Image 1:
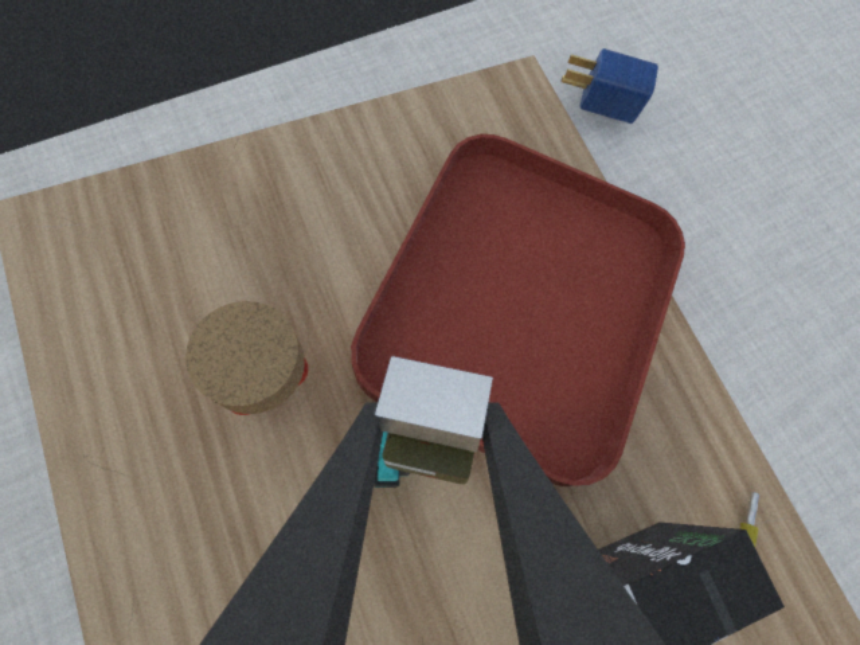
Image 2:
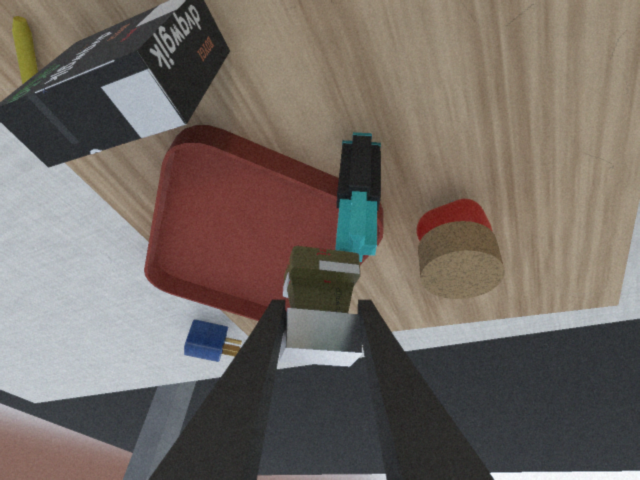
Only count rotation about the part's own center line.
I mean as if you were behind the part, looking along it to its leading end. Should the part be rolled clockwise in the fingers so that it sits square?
no
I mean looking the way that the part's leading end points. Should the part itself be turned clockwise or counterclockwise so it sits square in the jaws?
counterclockwise
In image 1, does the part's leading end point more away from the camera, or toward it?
away
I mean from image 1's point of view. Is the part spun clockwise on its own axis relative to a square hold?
yes
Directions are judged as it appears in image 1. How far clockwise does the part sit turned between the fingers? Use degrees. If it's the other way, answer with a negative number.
13
